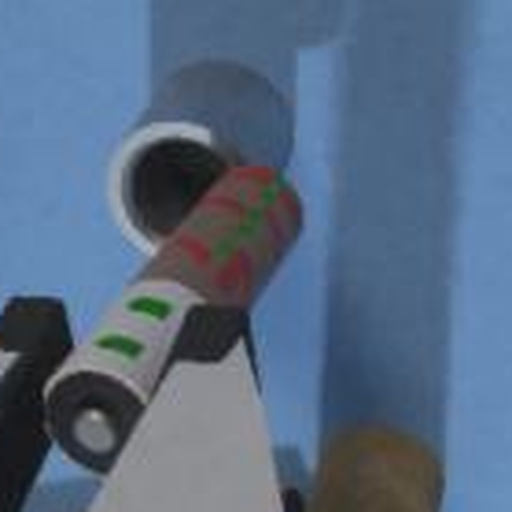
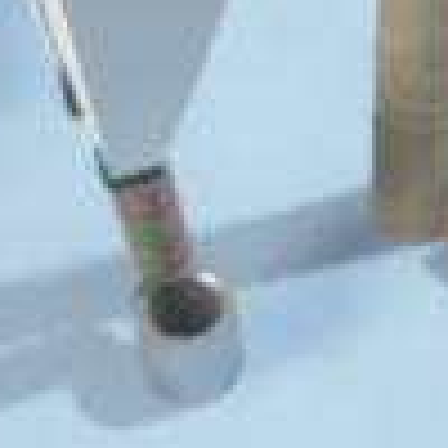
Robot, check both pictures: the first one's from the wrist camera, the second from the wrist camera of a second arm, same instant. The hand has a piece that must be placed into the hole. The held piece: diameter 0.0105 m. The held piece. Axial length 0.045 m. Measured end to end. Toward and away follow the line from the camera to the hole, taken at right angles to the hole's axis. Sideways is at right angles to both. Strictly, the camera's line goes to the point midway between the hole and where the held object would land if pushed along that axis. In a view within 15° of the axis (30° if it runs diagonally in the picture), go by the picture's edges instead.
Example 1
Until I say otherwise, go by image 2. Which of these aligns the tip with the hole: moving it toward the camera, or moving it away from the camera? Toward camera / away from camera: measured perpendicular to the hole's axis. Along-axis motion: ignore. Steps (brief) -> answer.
Image 2: tip at (162, 255), hole at (183, 304)
Image 1: tip at (257, 210), hole at (183, 197)
Let g be the gap along the axis, d the offset away from image 2's camera, and s the offset to the right in image 2
s ≈ -2.2 mm
In image 2 it looks 8.6 mm out along the axis: 0.61 g + 0.8 d + 0.01 s = 8.6
In image 1 it looks -2.9 mm out along the axis: 0.53 g - 0.29 d + 0.8 s = -2.9
Solving: g = 2.6 mm, d = 8.8 mm
So: toward
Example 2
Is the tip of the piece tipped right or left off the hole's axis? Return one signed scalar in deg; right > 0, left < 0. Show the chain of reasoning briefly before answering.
Tip at (162, 255)
20 mm back along its center line: (142, 186)
If it were straight, that would be at (149, 177)
The difference has a component of 8.4 px left
At about 6.35 px/mm, that's 8.4 / 6.35 = 1.3 mm
Its tail end leans asin(1.3 / 20) = 4° that way, so its tip points right
So: 4
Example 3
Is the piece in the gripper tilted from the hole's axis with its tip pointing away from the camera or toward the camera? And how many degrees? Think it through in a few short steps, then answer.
If it were straight, the piece would be seen about 39° from end-on
It's seen about 34° from end-on
Its tail end leans 39 - 34 = 5° toward the camera, so its tip points away from the camera
So: 5° away
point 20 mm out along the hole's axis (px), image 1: (129, 292)
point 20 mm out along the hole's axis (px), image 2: (171, 227)
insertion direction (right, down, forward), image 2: [0.01, 0.59, 0.80]
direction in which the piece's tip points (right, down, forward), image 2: [0.06, 0.51, 0.86]
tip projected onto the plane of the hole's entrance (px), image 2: (163, 265)
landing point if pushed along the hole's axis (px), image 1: (263, 198)
